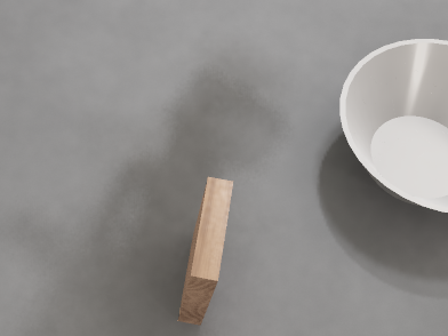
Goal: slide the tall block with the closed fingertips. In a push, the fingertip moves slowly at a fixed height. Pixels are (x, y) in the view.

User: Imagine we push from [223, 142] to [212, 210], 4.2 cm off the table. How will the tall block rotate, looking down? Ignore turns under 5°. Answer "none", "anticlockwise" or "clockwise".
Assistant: none
